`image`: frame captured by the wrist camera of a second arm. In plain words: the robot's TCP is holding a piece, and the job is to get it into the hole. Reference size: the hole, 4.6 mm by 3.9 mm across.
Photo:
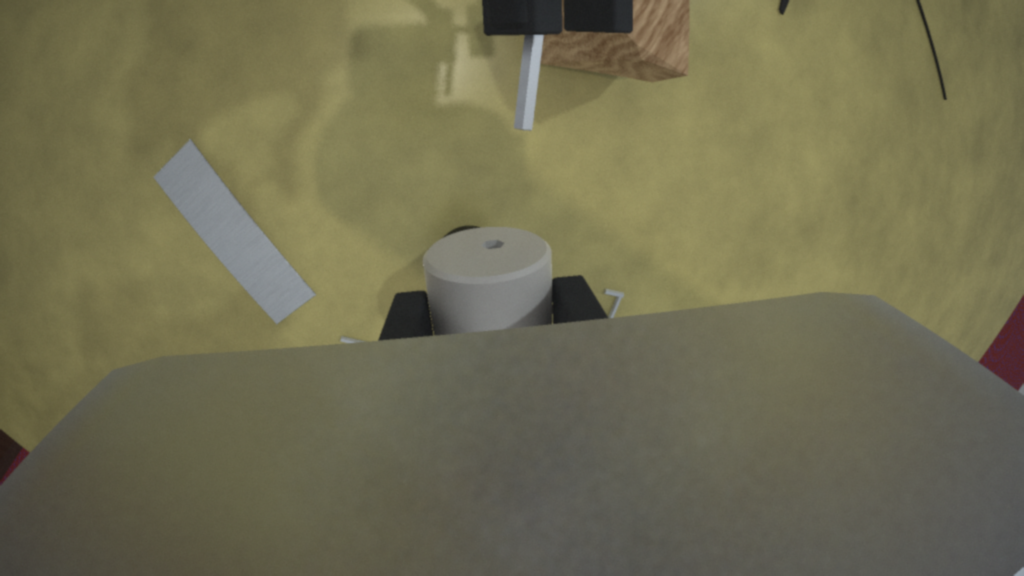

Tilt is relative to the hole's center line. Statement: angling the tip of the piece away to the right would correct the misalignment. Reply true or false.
true

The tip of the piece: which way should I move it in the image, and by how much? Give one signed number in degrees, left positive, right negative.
-9°

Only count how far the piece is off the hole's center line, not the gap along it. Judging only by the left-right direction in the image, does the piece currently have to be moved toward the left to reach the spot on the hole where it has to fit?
Yes

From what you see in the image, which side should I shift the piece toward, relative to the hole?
The left

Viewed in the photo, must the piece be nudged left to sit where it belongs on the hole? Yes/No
Yes

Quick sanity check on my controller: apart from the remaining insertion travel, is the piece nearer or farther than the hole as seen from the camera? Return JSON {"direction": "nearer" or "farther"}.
{"direction": "farther"}

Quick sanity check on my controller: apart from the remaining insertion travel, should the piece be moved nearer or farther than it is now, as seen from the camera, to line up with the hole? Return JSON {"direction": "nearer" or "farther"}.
{"direction": "nearer"}

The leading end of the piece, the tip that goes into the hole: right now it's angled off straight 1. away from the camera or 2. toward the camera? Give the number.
2
